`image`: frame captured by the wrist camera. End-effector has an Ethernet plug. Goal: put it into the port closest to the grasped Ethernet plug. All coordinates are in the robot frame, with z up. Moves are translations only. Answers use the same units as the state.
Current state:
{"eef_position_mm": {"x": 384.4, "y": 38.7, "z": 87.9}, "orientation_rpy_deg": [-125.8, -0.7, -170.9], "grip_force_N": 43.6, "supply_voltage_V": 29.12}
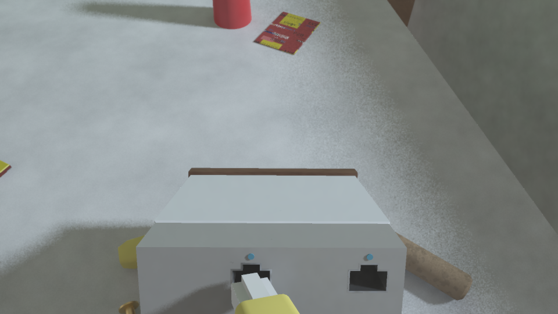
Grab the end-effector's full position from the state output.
{"x": 384.4, "y": 38.7, "z": 87.9}
